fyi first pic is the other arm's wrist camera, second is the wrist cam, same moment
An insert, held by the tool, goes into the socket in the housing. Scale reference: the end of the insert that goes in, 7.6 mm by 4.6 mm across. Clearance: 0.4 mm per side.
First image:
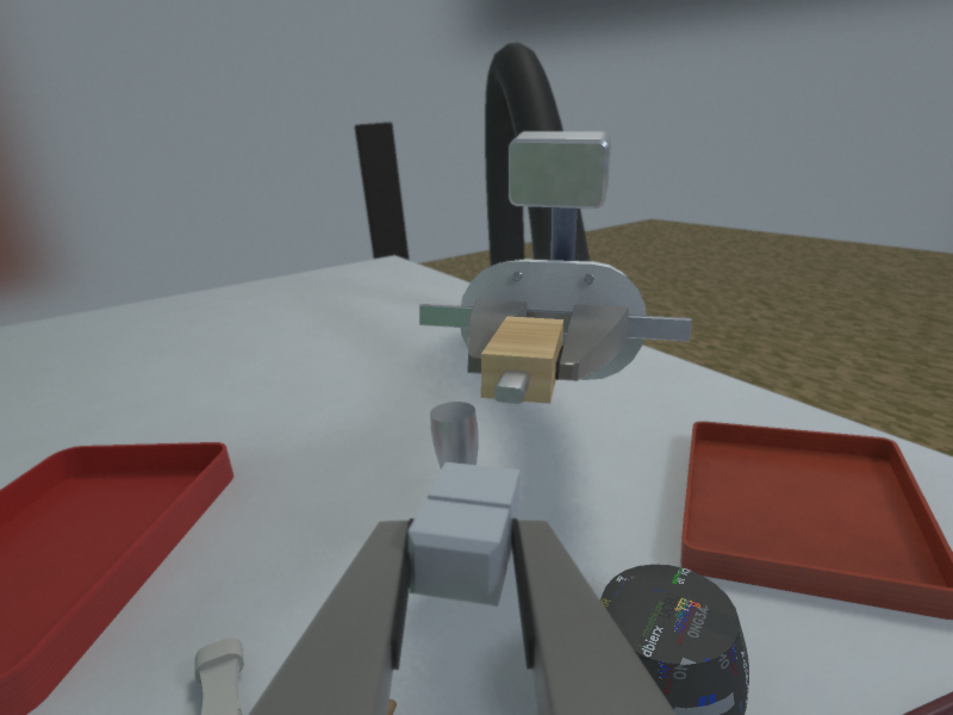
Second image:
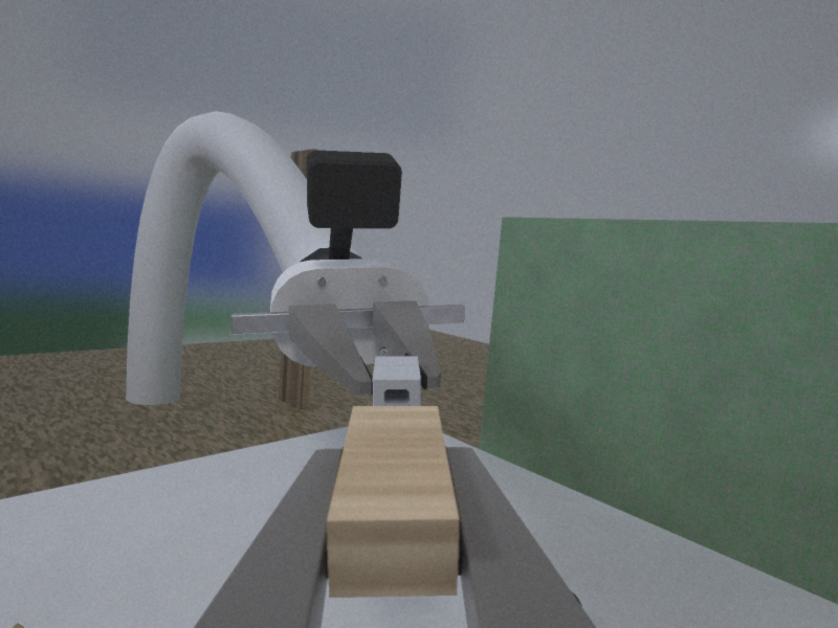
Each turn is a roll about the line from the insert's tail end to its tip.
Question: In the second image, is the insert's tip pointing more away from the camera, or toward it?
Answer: away
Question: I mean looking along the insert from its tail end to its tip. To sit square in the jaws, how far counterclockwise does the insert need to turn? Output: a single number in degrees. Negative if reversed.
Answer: 0
